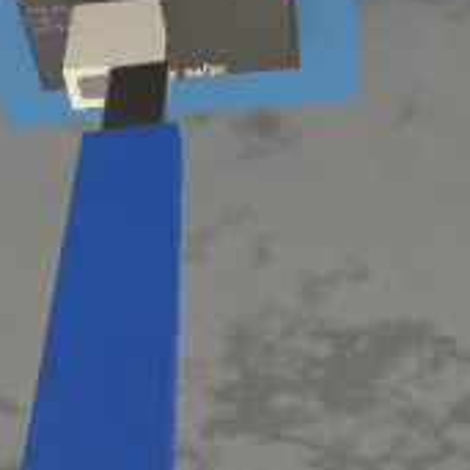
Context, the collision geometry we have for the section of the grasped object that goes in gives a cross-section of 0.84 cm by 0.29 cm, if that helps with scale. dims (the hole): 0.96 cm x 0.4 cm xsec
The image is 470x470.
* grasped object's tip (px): (140, 72)
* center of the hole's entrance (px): (112, 85)
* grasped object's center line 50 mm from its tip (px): (109, 365)
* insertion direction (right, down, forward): [0.00, -0.72, 0.69]
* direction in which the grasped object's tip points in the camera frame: [0.00, -0.72, 0.69]
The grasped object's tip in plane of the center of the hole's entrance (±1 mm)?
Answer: yes
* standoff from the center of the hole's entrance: 0.1 mm
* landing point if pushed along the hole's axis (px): (140, 71)
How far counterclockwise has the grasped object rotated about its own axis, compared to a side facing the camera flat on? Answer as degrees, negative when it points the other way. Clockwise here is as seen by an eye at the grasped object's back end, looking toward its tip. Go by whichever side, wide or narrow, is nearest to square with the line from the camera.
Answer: 17
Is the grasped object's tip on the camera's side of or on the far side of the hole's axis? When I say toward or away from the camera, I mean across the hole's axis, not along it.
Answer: camera's side
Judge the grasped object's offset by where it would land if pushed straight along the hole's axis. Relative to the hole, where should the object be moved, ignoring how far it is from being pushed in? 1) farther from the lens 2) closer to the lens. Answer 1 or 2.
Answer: 1
